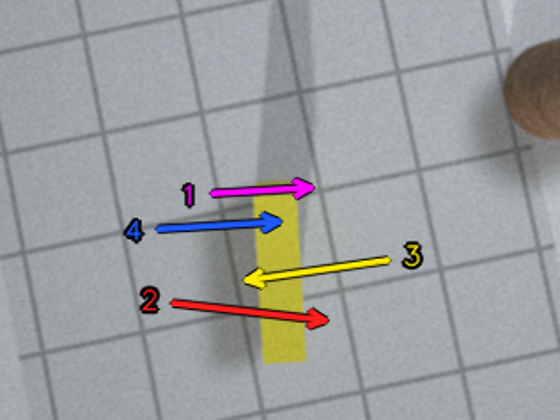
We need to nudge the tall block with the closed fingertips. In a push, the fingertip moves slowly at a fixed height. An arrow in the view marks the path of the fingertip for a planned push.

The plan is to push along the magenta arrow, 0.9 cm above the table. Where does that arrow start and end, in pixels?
From (213, 193) to (310, 187)

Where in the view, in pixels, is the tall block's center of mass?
(278, 260)

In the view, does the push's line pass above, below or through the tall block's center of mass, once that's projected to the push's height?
Above it

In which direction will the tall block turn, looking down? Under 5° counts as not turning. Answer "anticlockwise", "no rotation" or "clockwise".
clockwise
